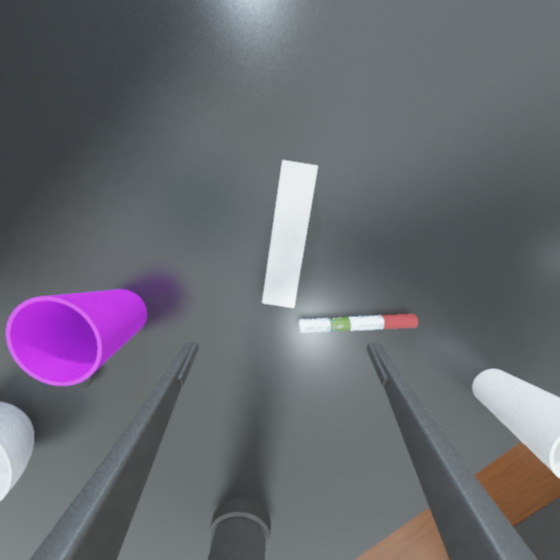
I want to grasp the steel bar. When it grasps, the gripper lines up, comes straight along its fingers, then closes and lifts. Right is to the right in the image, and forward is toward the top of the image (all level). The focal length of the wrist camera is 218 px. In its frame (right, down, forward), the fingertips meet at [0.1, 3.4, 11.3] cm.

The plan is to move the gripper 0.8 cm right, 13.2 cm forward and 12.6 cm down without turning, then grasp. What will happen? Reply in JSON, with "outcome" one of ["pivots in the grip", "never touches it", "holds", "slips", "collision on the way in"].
{"outcome": "never touches it"}
